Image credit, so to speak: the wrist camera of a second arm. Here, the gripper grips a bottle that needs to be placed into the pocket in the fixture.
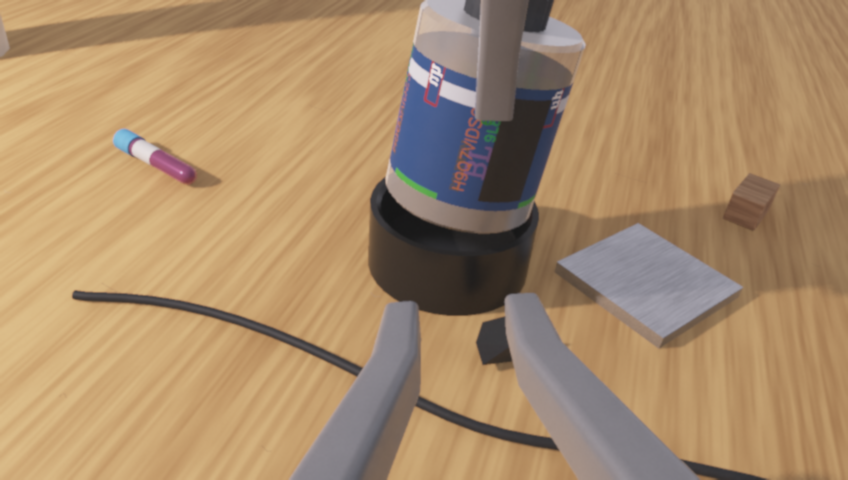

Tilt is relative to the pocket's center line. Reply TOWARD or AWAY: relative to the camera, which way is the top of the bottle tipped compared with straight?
AWAY

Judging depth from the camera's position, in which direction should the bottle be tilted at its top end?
Toward the camera's position

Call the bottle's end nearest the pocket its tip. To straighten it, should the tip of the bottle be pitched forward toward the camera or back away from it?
The tip should be pitched back away from the camera.

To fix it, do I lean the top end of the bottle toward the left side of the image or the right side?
Left side

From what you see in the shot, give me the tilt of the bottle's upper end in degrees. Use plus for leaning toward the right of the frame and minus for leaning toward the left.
6.9°

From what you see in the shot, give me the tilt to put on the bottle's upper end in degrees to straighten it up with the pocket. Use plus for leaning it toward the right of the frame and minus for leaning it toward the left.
-6.9°

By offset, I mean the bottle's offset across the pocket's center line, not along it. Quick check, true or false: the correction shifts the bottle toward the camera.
False

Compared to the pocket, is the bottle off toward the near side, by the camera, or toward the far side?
Toward the near side, 11.5 mm.

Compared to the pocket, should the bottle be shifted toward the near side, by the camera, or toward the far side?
Toward the far side, 11.5 mm.
